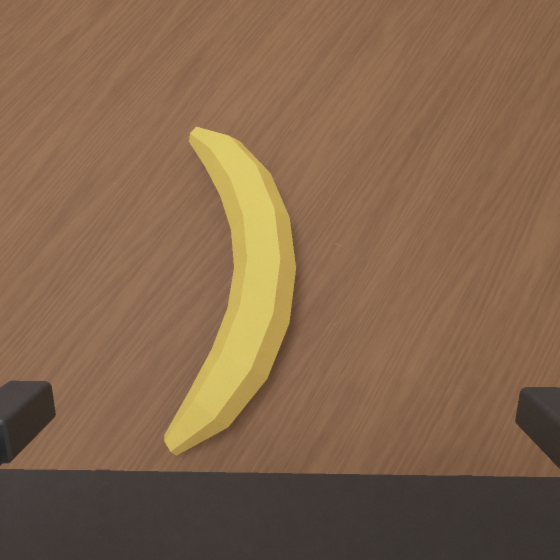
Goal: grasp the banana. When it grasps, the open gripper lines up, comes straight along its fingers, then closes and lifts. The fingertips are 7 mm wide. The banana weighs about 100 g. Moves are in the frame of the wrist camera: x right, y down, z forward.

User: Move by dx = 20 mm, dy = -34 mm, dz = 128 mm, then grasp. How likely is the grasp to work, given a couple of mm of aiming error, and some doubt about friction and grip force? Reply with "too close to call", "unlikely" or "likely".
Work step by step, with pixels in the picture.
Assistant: Open fingertips: [222, 266] and [413, 268]
Their height above the table: 9 mm
Way in: clear.
The fingers overlap it by 25 mm from their tips.
Width at the pads: 33 mm
Once gripped, the pads press on it head-on.
Weight: about 100 g
Center of mass: [244, 268]
The pads can hold that.
Answer: likely
